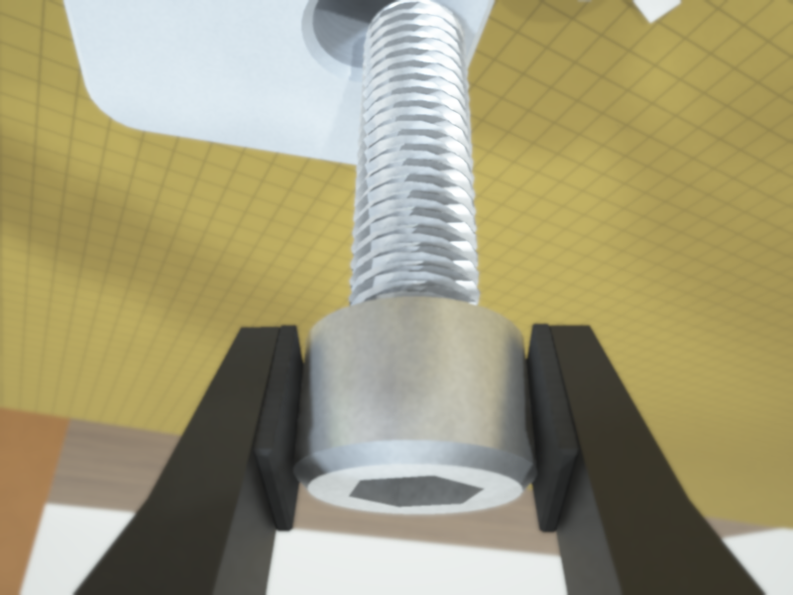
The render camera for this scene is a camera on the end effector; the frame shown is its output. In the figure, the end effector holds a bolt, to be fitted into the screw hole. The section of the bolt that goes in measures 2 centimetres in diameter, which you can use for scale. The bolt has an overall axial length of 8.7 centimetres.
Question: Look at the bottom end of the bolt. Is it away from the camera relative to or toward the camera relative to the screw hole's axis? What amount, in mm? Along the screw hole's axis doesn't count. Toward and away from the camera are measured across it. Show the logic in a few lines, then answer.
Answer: Tip at (414, 40), screw hole at (363, 33)
Gap along the axis ≈ 1.3 mm
Pushed straight in, it lands at (414, 36)
Its miss has a component of 1.5 px away from the camera
Scale that way ≈ 4.38 px/mm
Offset = 1.5 / 4.38 = 0.3 mm
Final answer: 0.3 mm away
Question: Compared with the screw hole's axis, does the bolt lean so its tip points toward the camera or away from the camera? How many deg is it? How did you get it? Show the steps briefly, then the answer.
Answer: If it were straight, the bolt would be seen about 38° from end-on
It's seen about 38° from end-on
Its back end leans 38 - 38 = 0°
Final answer: 0 degrees
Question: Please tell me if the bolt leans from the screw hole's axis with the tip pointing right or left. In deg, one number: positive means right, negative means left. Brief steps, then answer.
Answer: Tip at (414, 40)
50 mm back along its center line: (414, 251)
If it were straight, that would be at (416, 251)
The difference has a component of 1.4 px left
At about 6.38 px/mm, that's 1.4 / 6.38 = 0.2 mm
Its back end leans asin(0.2 / 50) = 0° that way
Final answer: 0
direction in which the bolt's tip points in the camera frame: [0.01, -0.86, 0.50]
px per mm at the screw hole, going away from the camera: 4.4
